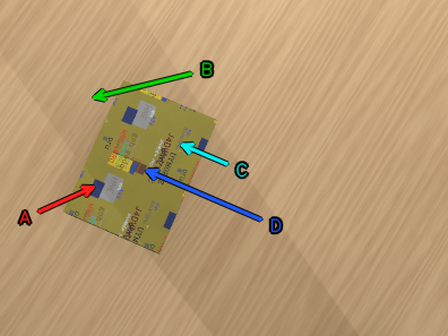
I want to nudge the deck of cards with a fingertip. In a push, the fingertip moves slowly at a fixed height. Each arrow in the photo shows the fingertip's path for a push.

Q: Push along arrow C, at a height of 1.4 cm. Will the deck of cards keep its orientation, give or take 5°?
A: No
